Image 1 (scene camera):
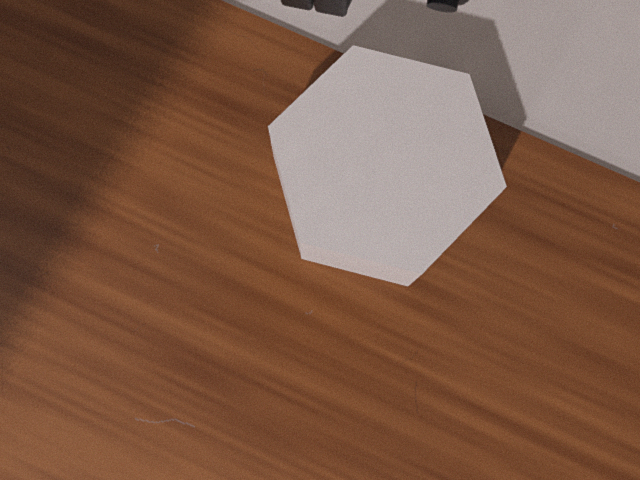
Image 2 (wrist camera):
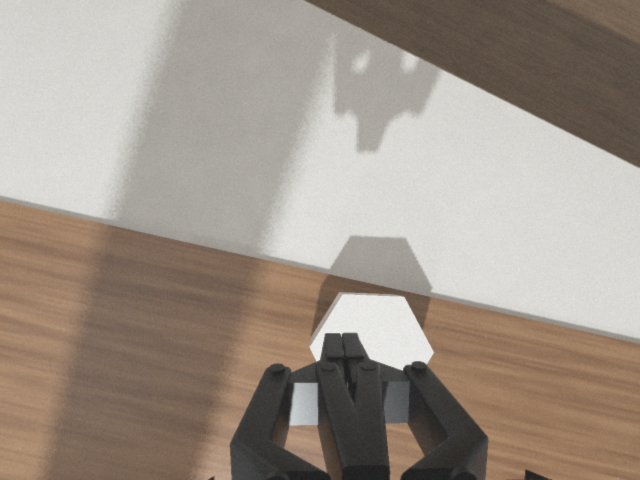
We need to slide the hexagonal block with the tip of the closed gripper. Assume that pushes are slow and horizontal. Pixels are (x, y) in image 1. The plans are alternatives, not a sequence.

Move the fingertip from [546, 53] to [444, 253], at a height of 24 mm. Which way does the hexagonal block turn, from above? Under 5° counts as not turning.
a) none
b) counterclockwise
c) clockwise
c

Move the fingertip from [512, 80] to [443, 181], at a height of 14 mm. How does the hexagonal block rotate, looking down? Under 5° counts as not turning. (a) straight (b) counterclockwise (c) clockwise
c

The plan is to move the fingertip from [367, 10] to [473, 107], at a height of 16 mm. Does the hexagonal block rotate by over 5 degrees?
Yes

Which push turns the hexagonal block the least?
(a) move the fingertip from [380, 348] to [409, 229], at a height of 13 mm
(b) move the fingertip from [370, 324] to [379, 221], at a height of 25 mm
(b)
